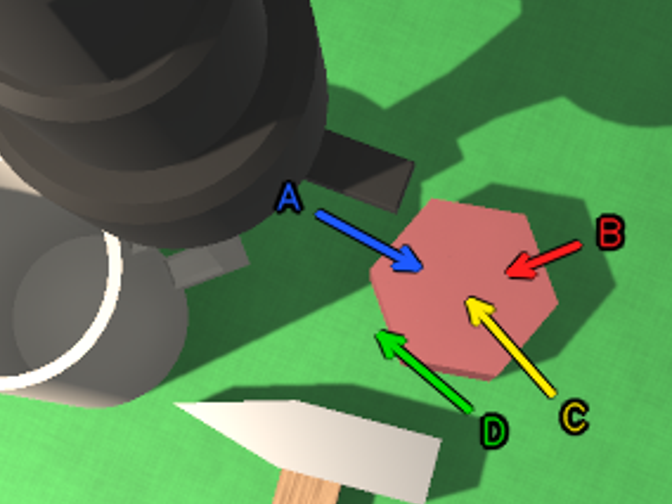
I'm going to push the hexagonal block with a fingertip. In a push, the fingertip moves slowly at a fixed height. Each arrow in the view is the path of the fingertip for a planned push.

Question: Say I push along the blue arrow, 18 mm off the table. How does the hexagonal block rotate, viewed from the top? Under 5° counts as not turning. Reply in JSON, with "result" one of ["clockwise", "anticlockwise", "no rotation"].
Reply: {"result": "no rotation"}
